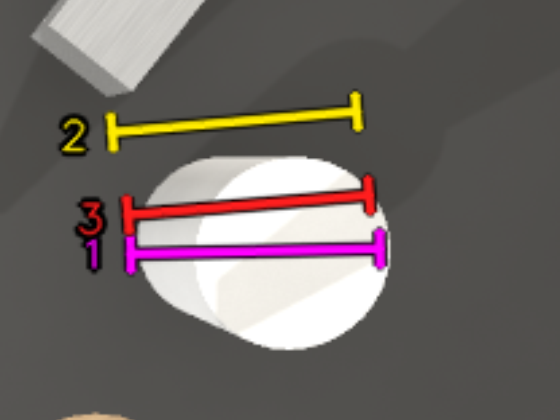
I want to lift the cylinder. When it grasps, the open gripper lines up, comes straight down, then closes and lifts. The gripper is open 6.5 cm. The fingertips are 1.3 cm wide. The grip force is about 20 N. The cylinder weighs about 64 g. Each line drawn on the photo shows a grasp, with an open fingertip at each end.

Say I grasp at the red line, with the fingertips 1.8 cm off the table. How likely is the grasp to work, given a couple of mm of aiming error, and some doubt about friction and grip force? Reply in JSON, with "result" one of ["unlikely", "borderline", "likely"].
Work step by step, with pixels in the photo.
Open fingertips: (128, 215) and (369, 195)
Way in: clear.
The fingers overlap it by 2.2 cm from their tips.
Width at the pads: 4.6 cm
Once gripped, the pads press on it about 10° from head-on.
Weight: about 64 g
Center of mass: (252, 245), 1.1 cm horizontally from the middle of where it's gripped
The pads can hold that.
Answer: {"result": "likely"}
